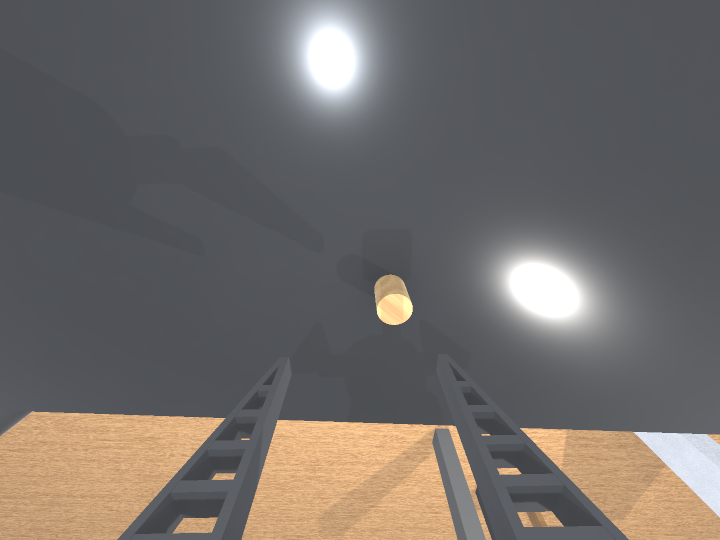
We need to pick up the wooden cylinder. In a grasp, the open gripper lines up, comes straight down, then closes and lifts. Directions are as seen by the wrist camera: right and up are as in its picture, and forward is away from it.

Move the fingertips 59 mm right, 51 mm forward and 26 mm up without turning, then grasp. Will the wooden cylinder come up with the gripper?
No.

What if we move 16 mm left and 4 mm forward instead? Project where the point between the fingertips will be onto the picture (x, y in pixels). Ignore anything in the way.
(335, 362)

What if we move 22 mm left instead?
(323, 364)

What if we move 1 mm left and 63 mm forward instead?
(361, 335)

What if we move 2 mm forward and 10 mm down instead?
(363, 381)

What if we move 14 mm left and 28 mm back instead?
(333, 387)

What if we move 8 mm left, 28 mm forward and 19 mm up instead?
(351, 319)

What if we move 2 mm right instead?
(367, 364)

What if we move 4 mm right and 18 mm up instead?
(371, 331)
